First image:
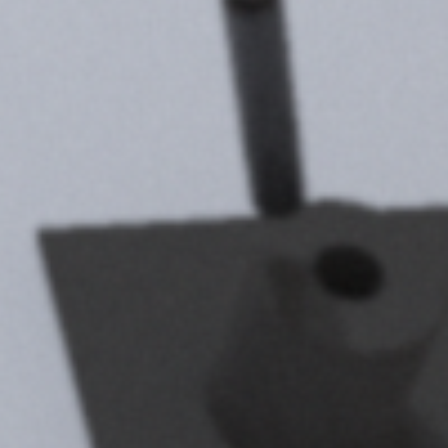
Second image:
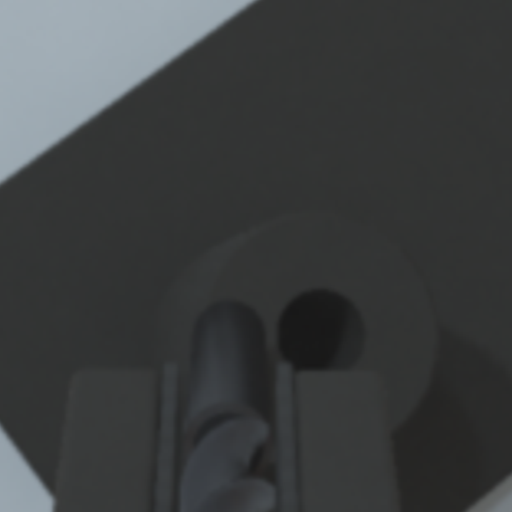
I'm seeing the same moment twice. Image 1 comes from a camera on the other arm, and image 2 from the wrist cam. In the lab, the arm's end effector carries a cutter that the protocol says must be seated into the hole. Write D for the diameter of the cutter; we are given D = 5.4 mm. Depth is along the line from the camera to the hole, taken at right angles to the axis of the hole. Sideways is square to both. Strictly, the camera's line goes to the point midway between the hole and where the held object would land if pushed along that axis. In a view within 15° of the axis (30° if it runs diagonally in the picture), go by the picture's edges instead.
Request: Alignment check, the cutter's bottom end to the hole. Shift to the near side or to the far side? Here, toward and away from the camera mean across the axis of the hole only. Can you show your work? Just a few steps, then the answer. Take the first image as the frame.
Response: The first image: leading end at (278, 198), hole at (349, 272)
The second image: leading end at (229, 334), hole at (321, 334)
Let g be the gap along the axis, d the offset away from the first image's camera, and s the offset to the right in the first image
s ≈ -8.5 mm
In the first image it looks 4.2 mm out along the axis: 0.67 g + 0.74 d + 0.02 s = 4.2
In the second image it looks -1.7 mm across the axis (down is positive): -0.99 d + 0.12 s = -1.7
Solving: g = 5.8 mm, d = 0.7 mm
Answer: Near side

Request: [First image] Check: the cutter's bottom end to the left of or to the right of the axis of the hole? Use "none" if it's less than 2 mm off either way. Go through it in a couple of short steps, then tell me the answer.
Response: Leading end at (278, 198), hole at (349, 272)
Gap along the axis ≈ 5.8 mm
Pushed straight in, it lands at (264, 237)
Its miss has a component of 91.5 px left
Scale that way ≈ 10.75 px/mm
Offset = 91.5 / 10.75 = 8.5 mm
Answer: Left

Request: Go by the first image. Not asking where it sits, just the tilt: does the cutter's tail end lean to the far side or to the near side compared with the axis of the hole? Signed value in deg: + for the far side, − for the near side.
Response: -14

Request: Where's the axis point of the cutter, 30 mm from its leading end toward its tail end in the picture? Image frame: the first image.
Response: (254, 13)

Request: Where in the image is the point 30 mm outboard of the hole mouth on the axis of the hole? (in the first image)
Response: (435, 56)

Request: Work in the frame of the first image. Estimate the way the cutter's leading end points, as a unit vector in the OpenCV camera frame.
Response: [0.26, 0.50, 0.82]

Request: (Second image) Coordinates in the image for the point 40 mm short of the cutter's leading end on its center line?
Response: (228, 476)

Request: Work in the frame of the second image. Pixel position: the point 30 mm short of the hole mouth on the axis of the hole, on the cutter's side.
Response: (433, 307)

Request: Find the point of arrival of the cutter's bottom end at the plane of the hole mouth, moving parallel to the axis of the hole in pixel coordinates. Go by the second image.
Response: (213, 338)

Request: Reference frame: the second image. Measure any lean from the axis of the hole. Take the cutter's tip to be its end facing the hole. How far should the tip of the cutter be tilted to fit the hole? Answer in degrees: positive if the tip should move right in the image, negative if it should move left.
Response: -11°

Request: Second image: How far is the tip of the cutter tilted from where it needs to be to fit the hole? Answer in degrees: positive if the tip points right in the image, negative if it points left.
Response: +11°
